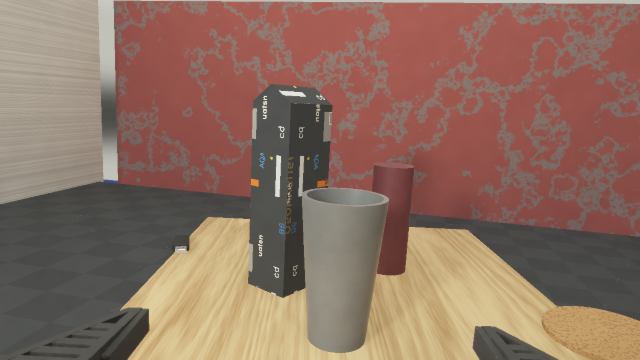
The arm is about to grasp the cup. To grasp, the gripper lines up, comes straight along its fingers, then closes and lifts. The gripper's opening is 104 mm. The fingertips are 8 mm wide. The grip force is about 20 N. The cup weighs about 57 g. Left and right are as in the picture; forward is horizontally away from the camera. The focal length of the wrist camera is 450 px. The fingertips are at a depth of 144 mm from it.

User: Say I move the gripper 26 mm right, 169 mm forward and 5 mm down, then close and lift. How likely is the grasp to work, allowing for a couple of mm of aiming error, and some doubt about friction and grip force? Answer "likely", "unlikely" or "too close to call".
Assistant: too close to call
